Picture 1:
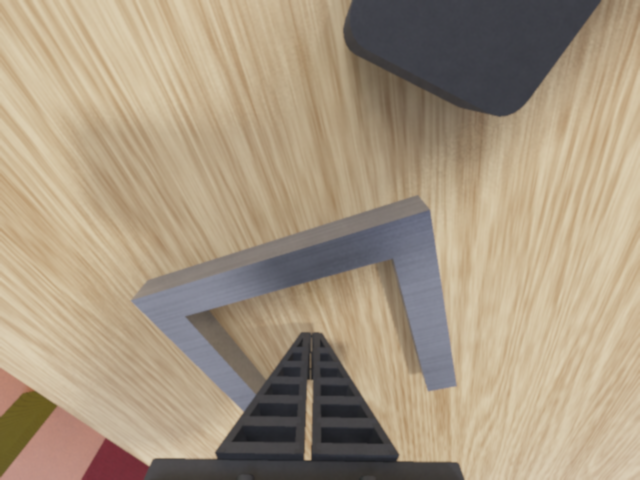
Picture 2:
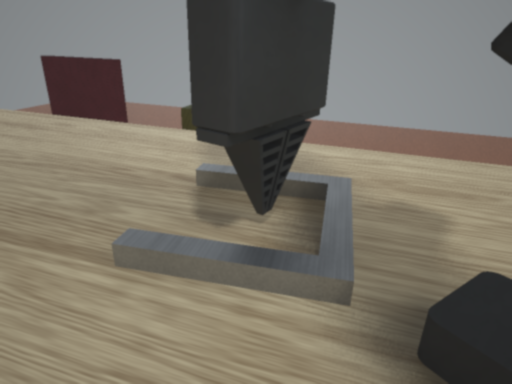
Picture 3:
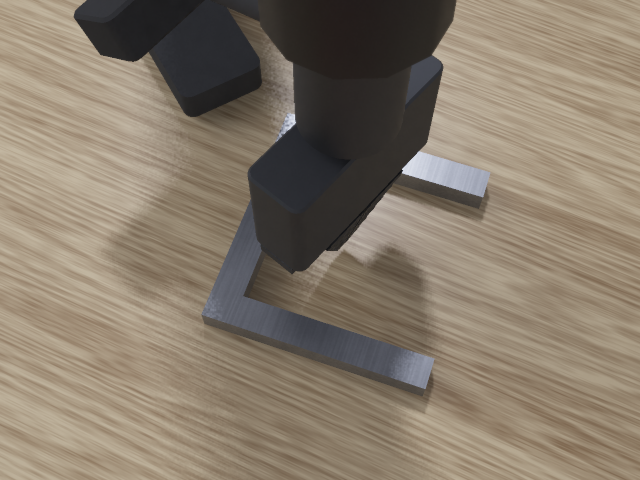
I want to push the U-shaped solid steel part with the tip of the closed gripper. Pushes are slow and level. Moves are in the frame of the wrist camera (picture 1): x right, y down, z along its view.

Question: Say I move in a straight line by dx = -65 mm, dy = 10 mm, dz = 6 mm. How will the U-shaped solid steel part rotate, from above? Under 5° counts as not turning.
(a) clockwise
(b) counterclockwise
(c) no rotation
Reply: c
